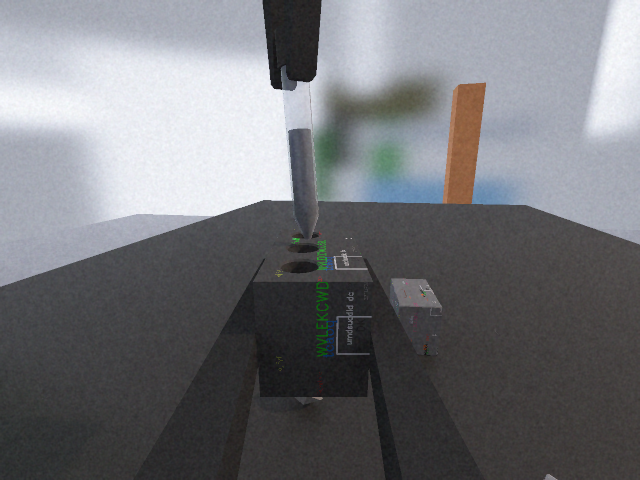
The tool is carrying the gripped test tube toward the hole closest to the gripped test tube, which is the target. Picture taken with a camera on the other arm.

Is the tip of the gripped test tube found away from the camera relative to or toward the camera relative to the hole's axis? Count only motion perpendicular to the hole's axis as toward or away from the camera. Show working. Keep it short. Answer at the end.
Leading end at x=307, y=238, hole at x=303, y=247
Gap along the axis ≈ 2.3 mm
Pushed straight in, it lands at x=307, y=244
Its miss has a component of 3.0 px away from the camera
Scale that way ≈ 0.73 px/mm
Offset = 3.0 / 0.73 = 4.1 mm
So: Away
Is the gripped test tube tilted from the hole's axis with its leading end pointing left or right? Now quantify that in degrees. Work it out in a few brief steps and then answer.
Leading end at x=307, y=238
50 mm back along its center line: x=297, y=102
If it were straight, that would be at x=306, y=99
The difference has a component of 9.2 px left
At about 2.84 px/mm, that's 9.2 / 2.84 = 3.2 mm
Its back end leans asin(3.2 / 50) = 4° that way, so its leading end points right
So: Right, 4°
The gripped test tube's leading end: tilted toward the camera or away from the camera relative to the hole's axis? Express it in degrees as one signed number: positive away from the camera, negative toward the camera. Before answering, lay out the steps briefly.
If it were straight, the gripped test tube would be seen about 75° from end-on
It's seen about 80° from end-on
Its back end leans 80 - 75 = 5° away from the camera, so its leading end points toward the camera
So: -5
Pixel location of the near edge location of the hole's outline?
x=302, y=252
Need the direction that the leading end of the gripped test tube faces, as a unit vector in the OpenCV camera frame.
[0.07, 0.98, 0.19]
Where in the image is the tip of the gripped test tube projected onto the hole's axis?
x=302, y=241
